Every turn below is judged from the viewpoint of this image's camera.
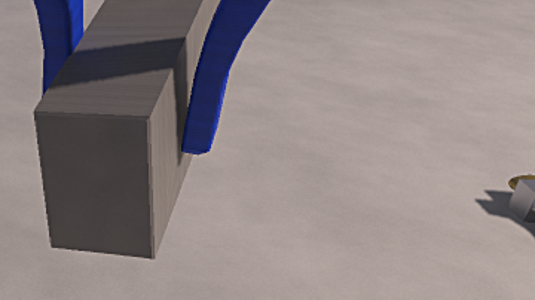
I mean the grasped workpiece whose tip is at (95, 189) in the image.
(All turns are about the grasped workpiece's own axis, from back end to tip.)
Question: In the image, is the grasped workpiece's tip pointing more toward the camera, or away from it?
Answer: toward

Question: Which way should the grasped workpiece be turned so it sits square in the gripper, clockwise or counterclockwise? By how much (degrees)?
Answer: clockwise, 9 degrees
